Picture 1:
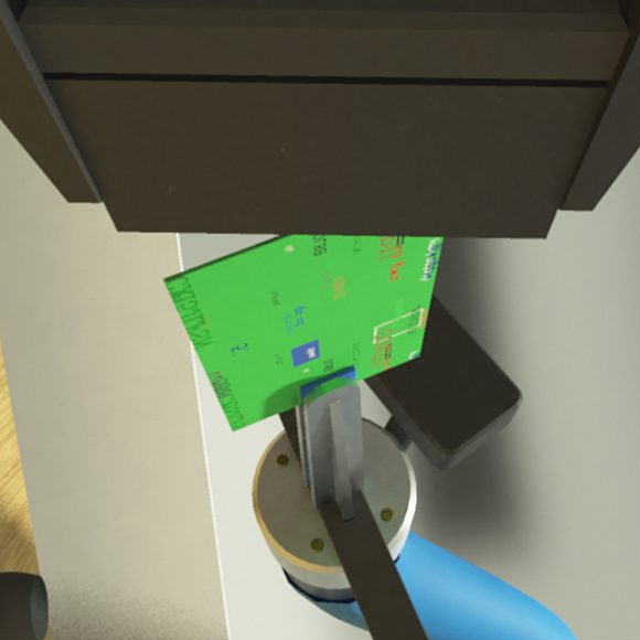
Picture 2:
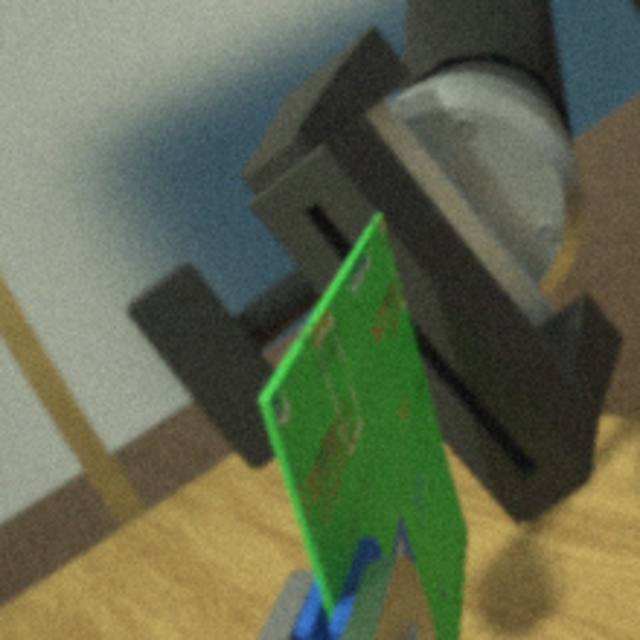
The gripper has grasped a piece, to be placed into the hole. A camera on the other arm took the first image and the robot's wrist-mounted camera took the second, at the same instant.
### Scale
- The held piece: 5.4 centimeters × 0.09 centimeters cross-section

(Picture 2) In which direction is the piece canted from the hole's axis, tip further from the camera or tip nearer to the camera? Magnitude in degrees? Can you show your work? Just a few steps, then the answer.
If it were straight, the piece would be seen about 20° from end-on
It's seen about 19° from end-on
Its back end leans 20 - 19 = 1° nearer to the camera, so its tip points further from the camera
=> Further, 1 degree
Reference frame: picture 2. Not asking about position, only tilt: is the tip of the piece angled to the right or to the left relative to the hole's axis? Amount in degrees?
Left, 1 degree
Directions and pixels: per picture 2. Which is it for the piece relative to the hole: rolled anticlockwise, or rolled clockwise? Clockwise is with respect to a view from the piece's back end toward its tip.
Clockwise
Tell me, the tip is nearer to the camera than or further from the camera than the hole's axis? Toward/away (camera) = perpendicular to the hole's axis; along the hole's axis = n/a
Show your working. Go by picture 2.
Picture 2: tip at [423, 379], hole at [422, 345]
Picture 1: tip at [313, 224], hole at [332, 195]
Let g be the gap along the axis, d the offset away from picture 2's camera, and s the offset to the right in picture 2
s ≈ 1.7 mm
In picture 2 it looks 5.1 mm out along the axis: 0.31 g + 0.95 d - 0.01 s = 5.1
In picture 1 it looks 4.7 mm out along the axis: 0.57 g + 0.64 d - 0.52 s = 4.7
Solving: g = 5.9 mm, d = 3.5 mm
=> Further
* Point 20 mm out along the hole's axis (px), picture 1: [334, 257]
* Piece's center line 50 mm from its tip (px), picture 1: [322, 339]
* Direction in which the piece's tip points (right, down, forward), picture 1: [0.00, -0.40, -0.91]
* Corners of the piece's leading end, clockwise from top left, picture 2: [378, 222], [384, 221], [466, 524], [461, 525]
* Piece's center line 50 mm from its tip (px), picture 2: [392, 512]
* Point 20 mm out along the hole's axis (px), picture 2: [408, 386]
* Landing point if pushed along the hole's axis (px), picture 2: [426, 367]
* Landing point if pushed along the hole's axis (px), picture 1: [311, 204]
